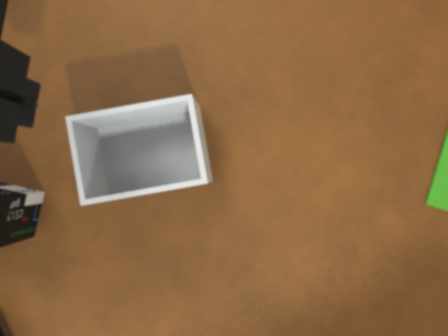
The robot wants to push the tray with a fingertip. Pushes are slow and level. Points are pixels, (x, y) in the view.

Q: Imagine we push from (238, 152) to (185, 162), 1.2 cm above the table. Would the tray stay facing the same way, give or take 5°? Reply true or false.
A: false
